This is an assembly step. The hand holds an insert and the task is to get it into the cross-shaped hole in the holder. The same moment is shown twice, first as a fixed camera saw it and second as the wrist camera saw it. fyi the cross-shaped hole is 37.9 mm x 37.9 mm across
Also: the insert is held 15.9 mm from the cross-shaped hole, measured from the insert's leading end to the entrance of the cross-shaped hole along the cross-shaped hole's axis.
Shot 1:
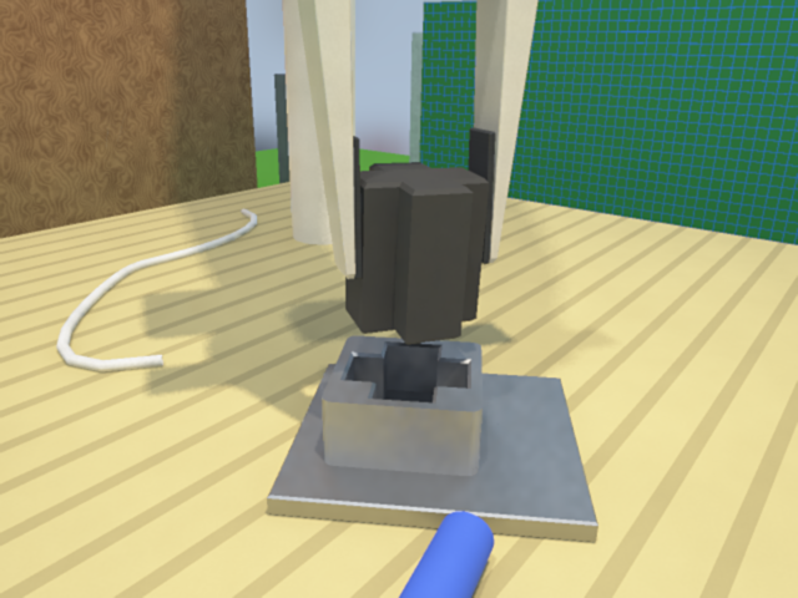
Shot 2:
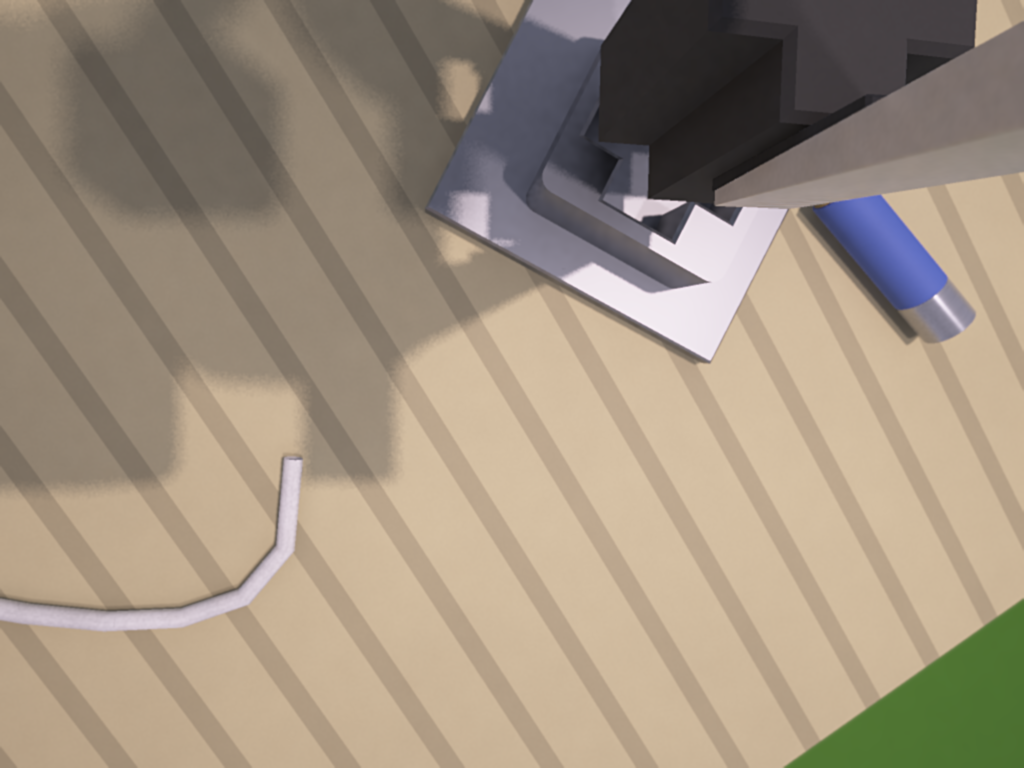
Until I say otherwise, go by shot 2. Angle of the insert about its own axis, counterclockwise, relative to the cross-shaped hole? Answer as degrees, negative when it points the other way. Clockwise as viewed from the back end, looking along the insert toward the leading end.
26
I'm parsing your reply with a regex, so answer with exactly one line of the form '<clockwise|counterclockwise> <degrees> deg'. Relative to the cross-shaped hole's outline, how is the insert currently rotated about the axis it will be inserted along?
counterclockwise 26 deg
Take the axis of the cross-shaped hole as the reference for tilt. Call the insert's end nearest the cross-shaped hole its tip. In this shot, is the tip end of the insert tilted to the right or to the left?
It's tilted to the left.
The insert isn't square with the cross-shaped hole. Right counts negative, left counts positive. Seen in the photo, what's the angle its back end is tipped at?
-2°
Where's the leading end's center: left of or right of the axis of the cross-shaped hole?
Left
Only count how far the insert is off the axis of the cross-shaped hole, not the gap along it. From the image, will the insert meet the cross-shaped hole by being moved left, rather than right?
No
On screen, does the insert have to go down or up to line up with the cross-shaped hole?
Down
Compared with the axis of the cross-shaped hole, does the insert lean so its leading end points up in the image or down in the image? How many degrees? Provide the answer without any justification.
1 deg down
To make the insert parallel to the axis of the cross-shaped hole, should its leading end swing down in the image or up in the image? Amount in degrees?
1 deg up
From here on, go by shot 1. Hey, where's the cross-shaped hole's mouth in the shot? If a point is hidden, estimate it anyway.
(408, 369)
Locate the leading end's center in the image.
(410, 317)
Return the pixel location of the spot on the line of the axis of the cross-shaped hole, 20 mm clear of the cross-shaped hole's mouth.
(409, 311)
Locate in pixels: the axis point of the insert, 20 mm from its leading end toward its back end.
(413, 257)
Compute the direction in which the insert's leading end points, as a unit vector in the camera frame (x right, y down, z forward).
[-0.04, 0.92, 0.39]
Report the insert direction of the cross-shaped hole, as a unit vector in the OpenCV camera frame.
[-0.02, 0.93, 0.36]
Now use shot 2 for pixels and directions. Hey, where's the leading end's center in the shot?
(691, 104)
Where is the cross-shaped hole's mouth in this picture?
(678, 141)
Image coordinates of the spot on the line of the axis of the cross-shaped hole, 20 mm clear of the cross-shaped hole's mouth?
(720, 109)
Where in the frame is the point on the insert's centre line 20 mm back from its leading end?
(746, 59)
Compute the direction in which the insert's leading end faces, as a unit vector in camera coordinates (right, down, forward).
[-0.18, -0.06, 0.98]
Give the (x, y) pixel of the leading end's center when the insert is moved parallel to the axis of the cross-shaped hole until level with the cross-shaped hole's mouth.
(660, 131)
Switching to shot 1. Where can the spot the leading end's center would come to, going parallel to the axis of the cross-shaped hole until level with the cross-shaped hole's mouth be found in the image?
(409, 362)
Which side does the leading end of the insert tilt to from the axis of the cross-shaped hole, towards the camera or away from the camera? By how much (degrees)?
2 deg away
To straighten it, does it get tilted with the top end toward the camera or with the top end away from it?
Top away
